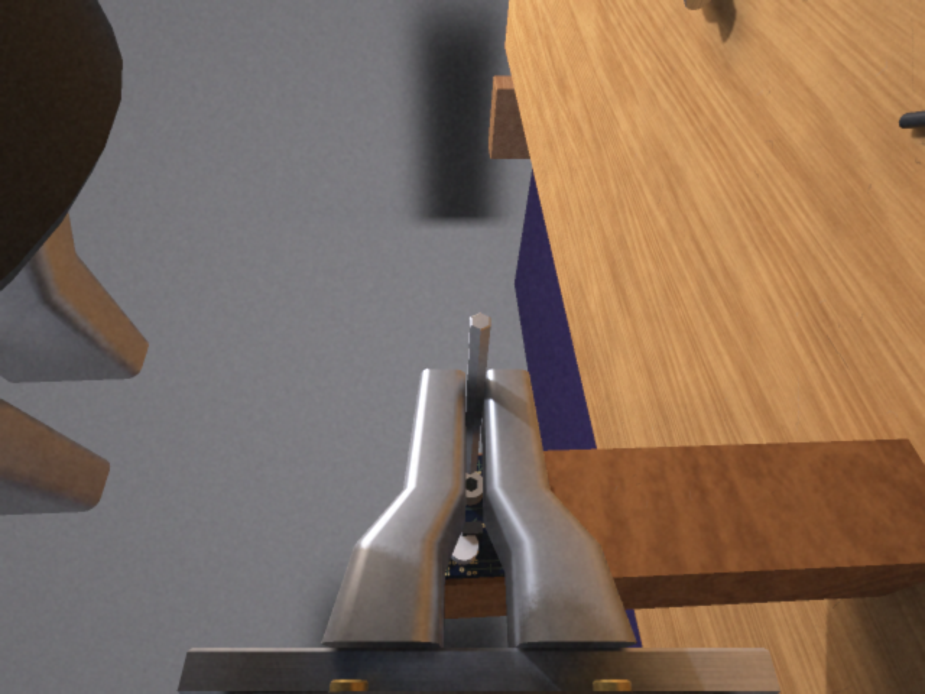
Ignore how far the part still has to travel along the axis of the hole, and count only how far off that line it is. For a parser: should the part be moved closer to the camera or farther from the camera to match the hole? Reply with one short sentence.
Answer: It should be moved farther from the camera.

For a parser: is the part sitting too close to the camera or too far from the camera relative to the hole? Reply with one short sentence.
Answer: It is too close to the camera.

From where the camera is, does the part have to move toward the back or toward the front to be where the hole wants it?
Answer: back

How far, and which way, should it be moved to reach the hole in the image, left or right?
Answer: 0.8 mm right

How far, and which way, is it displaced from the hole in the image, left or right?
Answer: 0.8 mm left

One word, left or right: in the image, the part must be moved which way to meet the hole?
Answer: right

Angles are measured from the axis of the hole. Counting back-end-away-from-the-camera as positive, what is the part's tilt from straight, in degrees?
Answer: -2 degrees

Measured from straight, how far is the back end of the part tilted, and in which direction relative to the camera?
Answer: 2°, toward the camera

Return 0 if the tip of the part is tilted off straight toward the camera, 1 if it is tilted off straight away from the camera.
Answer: 1
